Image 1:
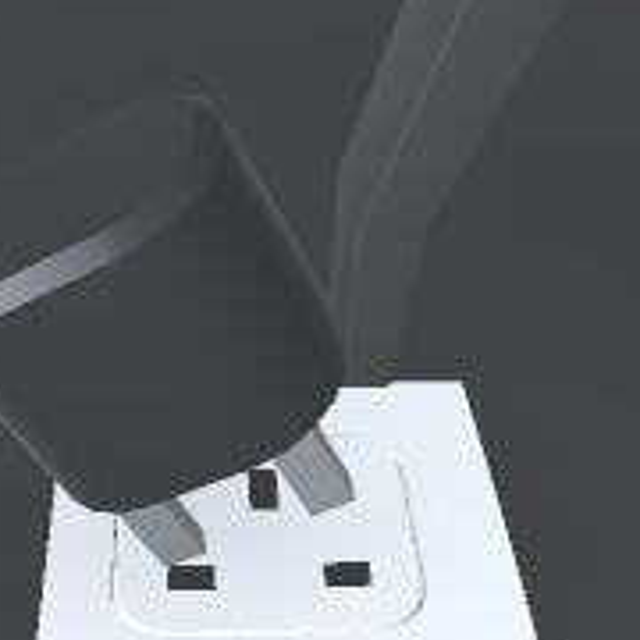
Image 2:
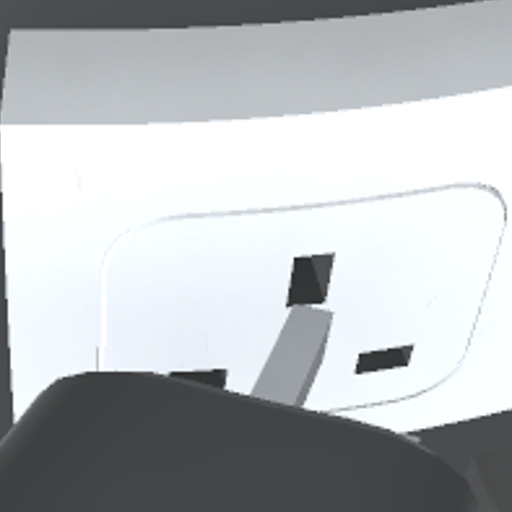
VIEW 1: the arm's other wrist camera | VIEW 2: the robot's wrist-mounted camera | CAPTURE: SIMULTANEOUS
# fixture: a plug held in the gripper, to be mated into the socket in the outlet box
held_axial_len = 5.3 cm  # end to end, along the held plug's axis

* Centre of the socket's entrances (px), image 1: (266, 526)
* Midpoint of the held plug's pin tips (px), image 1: (254, 475)
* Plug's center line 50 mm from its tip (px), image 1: (63, 212)
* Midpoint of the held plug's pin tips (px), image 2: (301, 371)
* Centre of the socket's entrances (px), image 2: (302, 323)
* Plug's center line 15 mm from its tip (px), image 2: (251, 476)
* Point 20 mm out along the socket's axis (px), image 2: (339, 456)
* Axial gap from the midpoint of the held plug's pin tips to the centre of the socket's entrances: 8.8 mm
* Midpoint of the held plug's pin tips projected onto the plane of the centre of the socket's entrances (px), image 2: (286, 315)
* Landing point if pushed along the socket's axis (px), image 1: (252, 517)
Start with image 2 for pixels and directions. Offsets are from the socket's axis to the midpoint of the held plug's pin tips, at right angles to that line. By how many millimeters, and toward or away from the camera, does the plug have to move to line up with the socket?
2.2 mm away from the camera.
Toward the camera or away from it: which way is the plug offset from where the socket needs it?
Toward
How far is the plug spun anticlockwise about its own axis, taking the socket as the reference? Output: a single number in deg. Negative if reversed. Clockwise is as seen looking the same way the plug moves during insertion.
0
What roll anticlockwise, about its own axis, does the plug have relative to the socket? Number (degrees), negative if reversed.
0
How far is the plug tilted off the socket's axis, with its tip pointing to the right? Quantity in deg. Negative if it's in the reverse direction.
27
